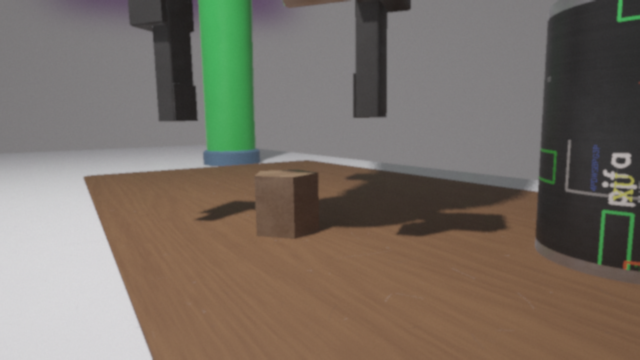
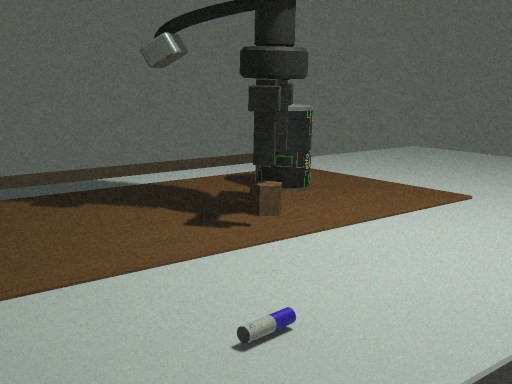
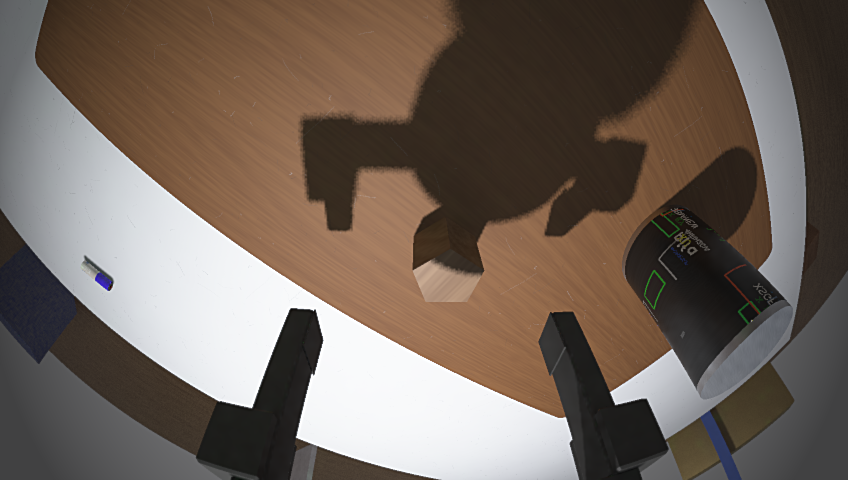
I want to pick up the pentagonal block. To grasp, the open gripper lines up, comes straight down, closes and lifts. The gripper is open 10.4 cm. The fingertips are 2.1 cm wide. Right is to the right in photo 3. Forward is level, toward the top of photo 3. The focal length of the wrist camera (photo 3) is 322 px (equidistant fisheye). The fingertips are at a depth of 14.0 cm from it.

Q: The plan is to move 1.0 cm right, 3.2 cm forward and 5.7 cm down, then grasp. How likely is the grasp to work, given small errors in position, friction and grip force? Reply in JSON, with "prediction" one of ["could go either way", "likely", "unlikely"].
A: {"prediction": "unlikely"}

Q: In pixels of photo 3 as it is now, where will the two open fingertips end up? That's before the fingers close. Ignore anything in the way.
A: (353, 205) and (541, 211)

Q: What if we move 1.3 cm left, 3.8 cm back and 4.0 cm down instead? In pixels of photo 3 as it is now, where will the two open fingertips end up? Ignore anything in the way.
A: (326, 319) and (491, 323)

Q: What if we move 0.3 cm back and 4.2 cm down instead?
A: (338, 274) and (521, 277)

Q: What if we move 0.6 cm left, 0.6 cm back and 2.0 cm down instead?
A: (320, 305) and (520, 309)

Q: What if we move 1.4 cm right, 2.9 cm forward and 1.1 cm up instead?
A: (332, 295) and (597, 296)

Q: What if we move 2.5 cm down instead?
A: (330, 290) and (530, 293)

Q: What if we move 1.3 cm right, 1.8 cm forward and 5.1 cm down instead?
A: (358, 233) and (543, 238)

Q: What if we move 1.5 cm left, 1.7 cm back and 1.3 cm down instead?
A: (306, 329) and (503, 334)

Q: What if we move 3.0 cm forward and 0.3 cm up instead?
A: (302, 278) and (562, 282)
